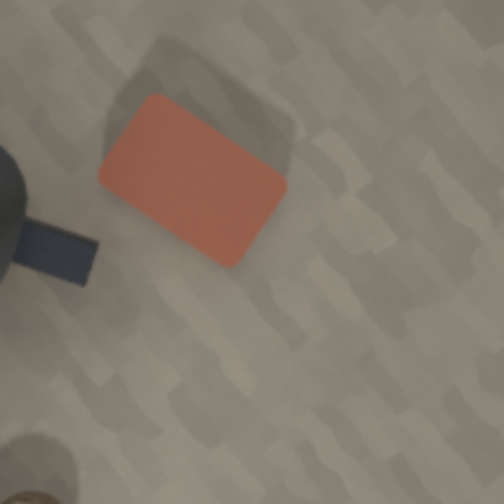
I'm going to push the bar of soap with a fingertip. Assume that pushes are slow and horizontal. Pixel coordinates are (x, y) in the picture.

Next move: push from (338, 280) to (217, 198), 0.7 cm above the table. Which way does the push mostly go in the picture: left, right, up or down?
left

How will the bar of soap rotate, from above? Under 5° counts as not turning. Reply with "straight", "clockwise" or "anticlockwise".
straight
